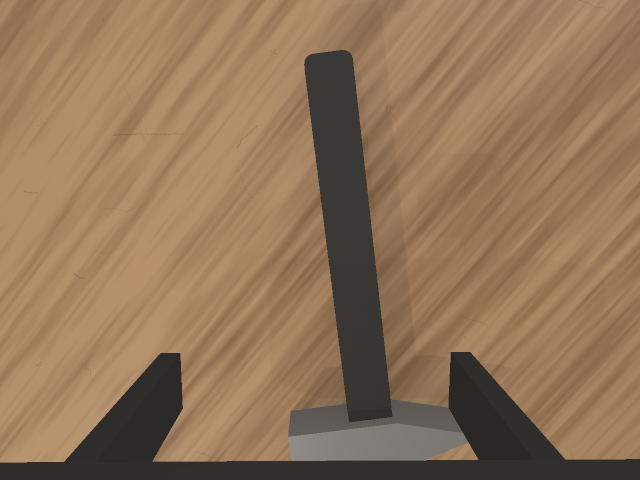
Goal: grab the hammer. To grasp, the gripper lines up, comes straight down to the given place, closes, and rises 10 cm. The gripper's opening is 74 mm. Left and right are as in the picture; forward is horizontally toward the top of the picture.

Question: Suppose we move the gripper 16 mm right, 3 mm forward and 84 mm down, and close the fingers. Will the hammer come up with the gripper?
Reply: Yes
